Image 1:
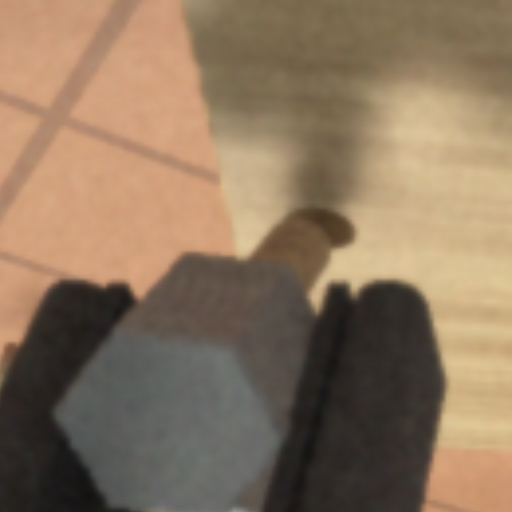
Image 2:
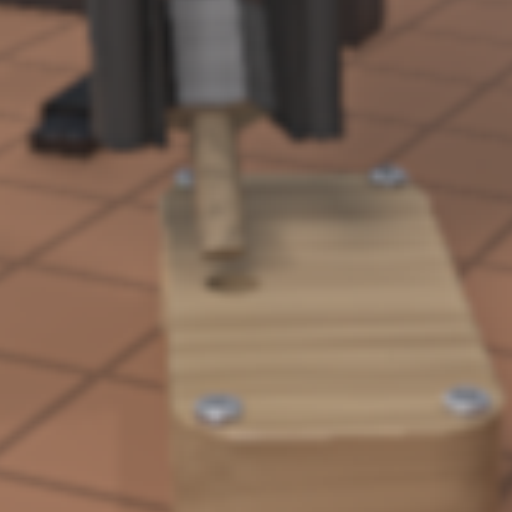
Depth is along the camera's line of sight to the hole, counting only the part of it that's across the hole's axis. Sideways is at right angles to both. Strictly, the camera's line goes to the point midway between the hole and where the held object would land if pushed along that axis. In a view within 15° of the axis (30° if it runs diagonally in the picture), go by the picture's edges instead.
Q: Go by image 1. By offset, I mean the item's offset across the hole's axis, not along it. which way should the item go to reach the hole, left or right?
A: right

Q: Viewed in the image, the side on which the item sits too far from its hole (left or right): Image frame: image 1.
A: Left

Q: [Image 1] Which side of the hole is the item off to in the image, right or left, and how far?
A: Left, 1.5 mm

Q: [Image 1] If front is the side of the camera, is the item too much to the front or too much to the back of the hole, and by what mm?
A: Too much to the front, 1.5 mm.

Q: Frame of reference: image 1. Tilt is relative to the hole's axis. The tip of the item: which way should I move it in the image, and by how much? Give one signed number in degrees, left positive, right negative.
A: 9.4°

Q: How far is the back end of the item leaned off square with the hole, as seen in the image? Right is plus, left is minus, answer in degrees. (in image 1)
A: -9.4°

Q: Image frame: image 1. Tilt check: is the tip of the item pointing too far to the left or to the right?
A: right

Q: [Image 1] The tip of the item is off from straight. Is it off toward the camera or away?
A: away
